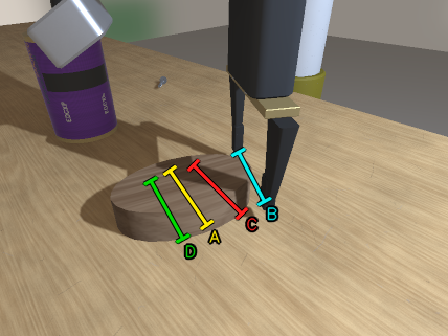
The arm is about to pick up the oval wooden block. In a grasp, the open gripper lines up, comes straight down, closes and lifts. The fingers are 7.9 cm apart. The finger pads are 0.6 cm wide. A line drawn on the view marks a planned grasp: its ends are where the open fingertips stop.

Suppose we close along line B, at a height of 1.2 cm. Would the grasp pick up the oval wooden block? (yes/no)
no
